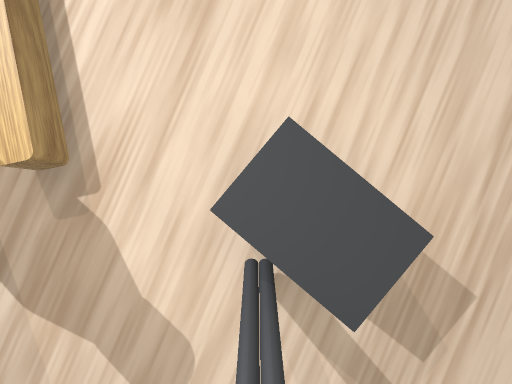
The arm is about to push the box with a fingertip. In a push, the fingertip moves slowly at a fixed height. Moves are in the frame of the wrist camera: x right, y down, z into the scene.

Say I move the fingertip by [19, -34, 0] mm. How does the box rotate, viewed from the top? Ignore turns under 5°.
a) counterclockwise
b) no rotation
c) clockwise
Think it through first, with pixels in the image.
The push goes from [258, 267] to [294, 201].
In the image, it goes mostly up.
The center of mass is at [306, 216]. Projected to the push's height, it's at [300, 214].
The push's line passes left of the center of mass.
Pushing up, left of the center of mass, turns it clockwise.
Answer: c
